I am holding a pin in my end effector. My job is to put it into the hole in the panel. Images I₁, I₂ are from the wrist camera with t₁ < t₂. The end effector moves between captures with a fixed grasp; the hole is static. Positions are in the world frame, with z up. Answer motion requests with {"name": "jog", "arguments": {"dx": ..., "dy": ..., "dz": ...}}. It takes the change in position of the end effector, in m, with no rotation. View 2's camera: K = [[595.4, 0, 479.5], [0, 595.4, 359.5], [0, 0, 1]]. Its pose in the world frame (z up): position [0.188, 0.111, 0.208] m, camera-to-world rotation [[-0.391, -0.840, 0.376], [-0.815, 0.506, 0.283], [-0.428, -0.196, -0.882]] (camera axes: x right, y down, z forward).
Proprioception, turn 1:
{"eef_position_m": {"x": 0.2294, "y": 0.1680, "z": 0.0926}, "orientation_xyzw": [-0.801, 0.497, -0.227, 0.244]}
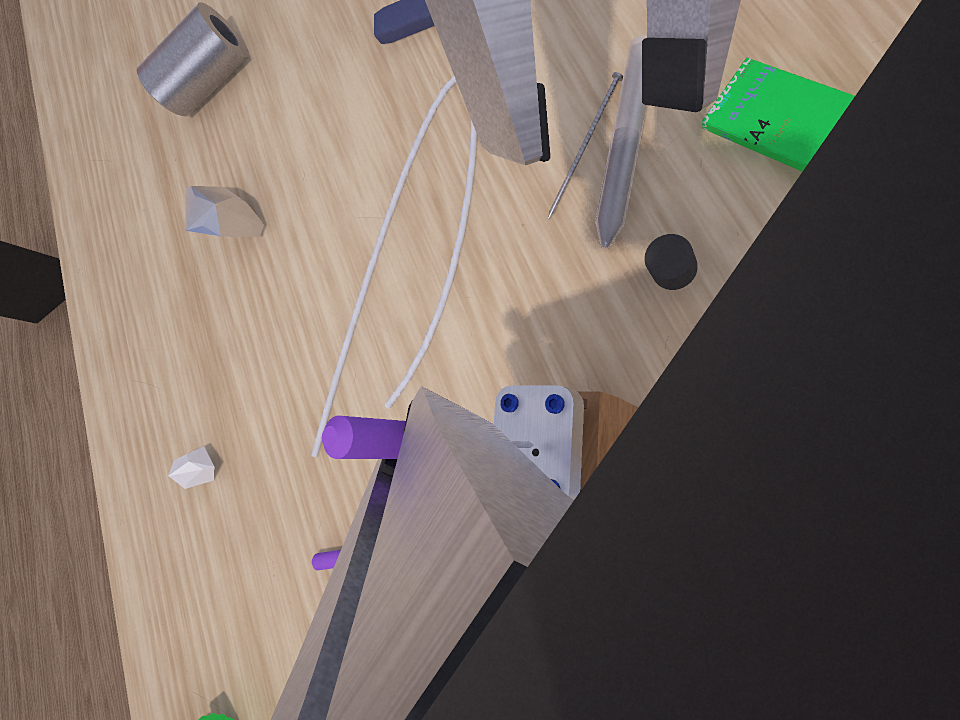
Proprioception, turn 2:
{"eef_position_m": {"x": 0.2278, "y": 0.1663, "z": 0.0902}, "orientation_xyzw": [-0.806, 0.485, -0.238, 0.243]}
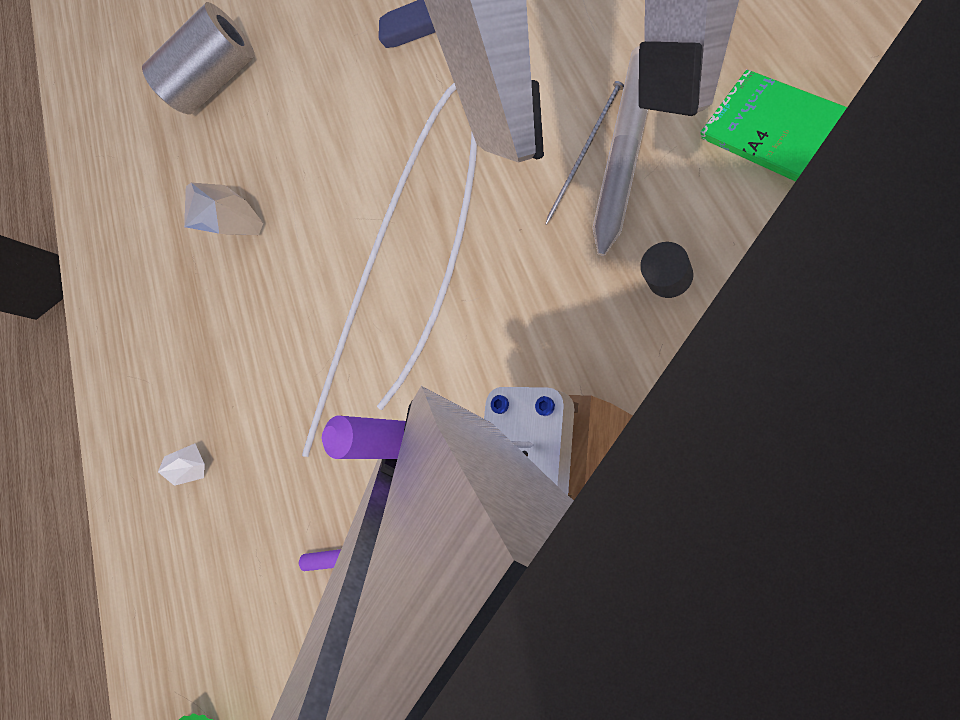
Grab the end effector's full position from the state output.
{"x": 0.2278, "y": 0.1663, "z": 0.0902}
